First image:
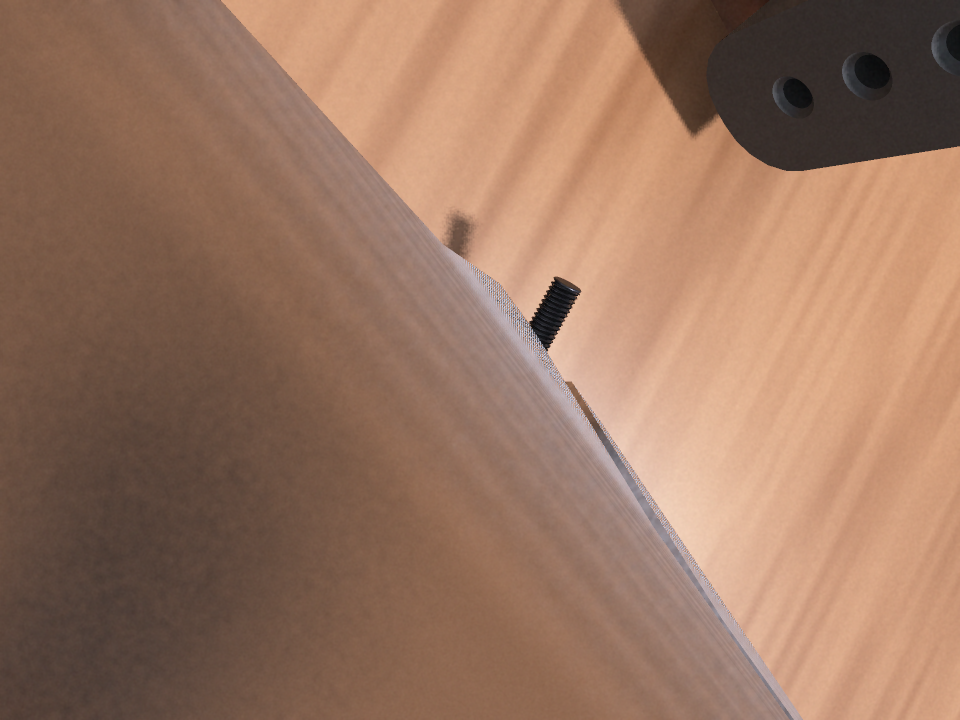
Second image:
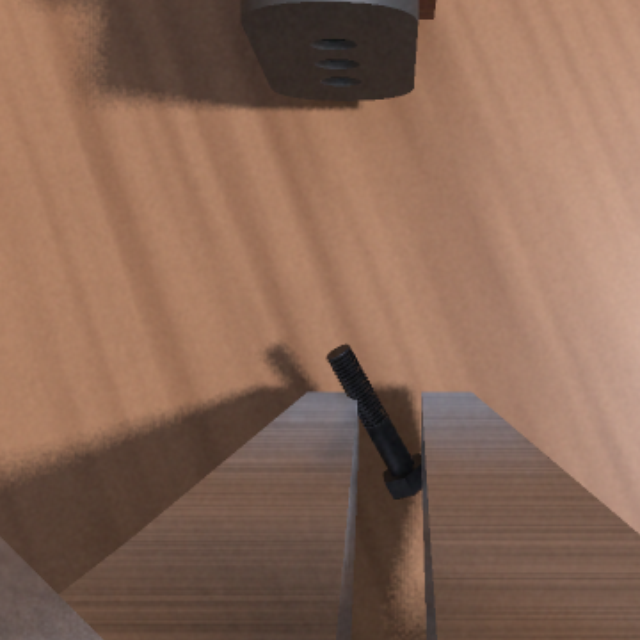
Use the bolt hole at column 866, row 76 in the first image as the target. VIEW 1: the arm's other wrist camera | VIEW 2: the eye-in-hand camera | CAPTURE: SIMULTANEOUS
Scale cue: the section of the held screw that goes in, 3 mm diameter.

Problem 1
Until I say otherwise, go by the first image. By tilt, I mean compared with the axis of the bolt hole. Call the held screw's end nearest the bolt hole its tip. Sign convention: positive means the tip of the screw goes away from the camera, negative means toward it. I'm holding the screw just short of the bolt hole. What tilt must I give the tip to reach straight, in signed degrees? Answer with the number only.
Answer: 29

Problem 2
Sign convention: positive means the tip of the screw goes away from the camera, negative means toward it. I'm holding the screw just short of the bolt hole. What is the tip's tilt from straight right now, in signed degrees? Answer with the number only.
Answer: -29

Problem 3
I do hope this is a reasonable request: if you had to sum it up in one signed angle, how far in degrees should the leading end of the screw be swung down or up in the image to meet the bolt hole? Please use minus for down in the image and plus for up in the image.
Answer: -19°

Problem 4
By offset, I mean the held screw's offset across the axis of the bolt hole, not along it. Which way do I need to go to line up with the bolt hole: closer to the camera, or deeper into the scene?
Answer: Closer to the camera.

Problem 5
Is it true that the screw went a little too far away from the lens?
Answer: Yes

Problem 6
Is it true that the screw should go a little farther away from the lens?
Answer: No
